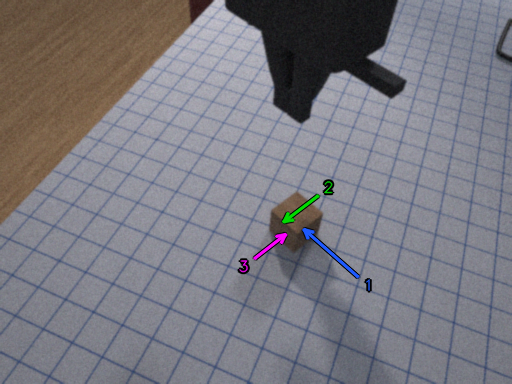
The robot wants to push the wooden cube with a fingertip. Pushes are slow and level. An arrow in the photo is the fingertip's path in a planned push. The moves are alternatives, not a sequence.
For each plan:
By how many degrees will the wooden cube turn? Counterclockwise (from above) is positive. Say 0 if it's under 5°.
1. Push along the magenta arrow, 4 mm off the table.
0
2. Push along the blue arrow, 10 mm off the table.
0
